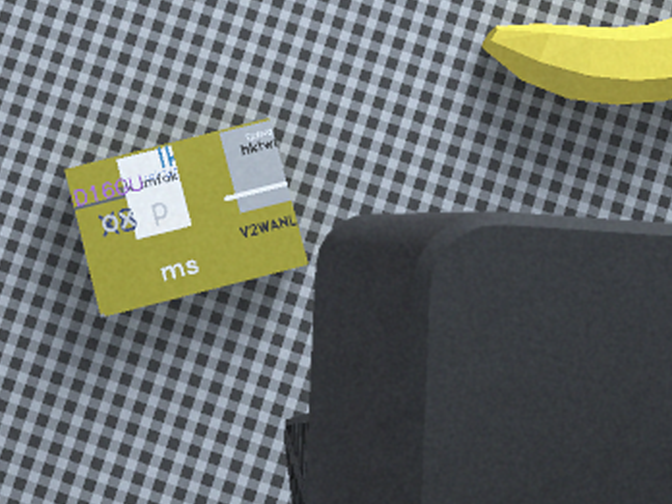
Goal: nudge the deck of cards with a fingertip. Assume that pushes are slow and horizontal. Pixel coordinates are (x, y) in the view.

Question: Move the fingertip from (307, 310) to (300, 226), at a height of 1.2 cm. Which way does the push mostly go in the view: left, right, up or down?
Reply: up

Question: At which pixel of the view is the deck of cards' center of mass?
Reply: (184, 216)

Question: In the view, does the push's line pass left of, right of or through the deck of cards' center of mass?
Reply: Right of it

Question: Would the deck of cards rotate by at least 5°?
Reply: Yes.
